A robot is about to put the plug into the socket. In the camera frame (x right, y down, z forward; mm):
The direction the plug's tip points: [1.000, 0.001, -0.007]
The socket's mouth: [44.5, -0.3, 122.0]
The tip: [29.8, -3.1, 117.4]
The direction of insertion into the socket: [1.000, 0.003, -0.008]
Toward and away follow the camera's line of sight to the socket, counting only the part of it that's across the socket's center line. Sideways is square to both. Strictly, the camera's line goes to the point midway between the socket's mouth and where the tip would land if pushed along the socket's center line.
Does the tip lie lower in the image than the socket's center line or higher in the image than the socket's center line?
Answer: Higher
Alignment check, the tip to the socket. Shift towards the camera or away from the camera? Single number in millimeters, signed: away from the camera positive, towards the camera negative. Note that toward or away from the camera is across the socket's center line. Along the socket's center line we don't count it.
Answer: 4.7
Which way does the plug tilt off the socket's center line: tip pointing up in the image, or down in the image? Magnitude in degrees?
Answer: 0°
